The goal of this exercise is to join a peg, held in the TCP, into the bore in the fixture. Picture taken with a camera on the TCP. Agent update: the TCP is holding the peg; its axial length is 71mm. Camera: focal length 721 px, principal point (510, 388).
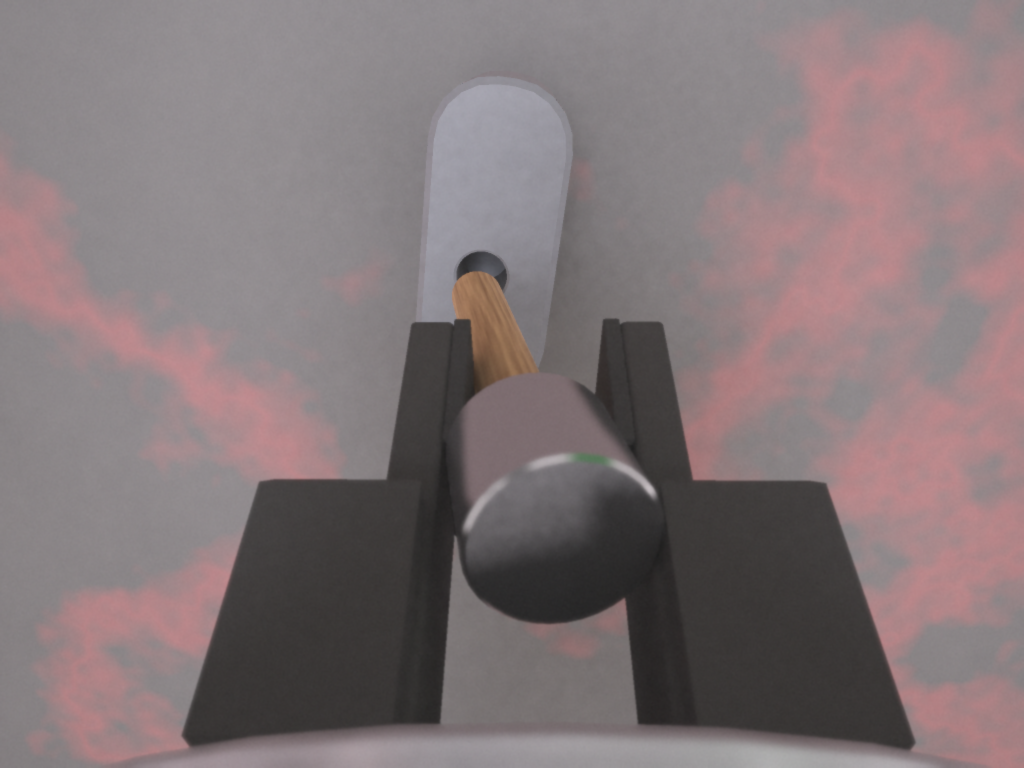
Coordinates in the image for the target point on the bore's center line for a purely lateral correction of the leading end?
(476, 305)

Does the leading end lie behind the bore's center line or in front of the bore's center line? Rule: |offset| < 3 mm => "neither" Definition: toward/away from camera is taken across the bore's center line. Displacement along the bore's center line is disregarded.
neither

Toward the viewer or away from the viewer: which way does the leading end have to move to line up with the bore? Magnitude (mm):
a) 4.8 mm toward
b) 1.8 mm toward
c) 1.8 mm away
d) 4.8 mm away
c

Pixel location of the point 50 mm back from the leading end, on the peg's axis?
(524, 432)

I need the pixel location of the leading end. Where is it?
(476, 295)

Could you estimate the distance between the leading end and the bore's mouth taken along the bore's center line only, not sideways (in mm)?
17.5 mm

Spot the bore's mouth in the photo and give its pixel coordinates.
(481, 277)

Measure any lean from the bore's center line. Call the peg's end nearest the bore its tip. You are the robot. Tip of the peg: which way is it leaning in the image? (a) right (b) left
b

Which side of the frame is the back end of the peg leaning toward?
Right

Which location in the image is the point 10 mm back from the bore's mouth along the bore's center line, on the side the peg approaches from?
(478, 292)

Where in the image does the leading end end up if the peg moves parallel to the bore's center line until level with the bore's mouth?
(482, 268)

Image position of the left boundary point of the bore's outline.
(456, 271)

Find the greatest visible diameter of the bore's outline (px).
51 px

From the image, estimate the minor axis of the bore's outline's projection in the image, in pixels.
49 px

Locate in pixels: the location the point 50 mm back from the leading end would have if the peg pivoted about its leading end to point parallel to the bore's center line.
(449, 431)

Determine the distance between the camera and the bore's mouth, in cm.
14.5 cm
